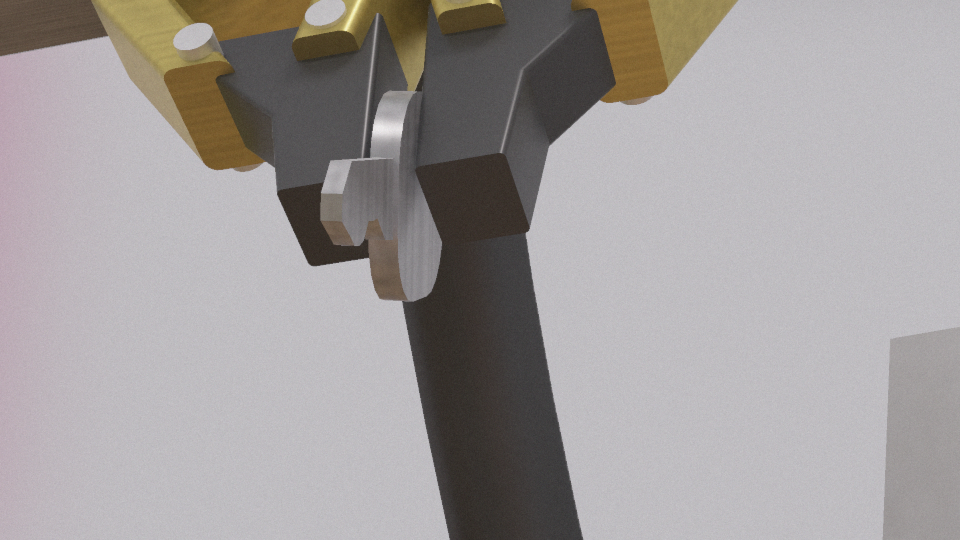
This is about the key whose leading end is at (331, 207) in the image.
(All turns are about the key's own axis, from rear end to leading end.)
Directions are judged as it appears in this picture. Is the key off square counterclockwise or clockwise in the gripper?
clockwise
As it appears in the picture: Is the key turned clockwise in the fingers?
yes
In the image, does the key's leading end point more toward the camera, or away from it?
toward
